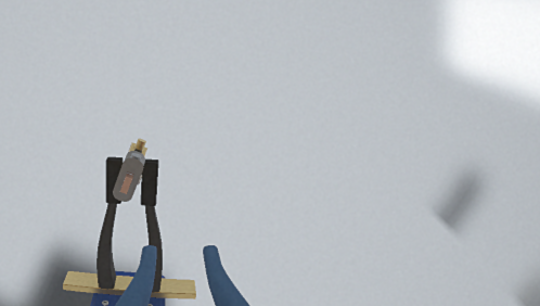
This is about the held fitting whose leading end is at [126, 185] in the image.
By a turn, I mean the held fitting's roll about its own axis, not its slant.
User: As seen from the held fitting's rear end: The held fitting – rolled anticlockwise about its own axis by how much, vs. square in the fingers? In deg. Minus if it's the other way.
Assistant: 18
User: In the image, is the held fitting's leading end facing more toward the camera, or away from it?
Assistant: toward
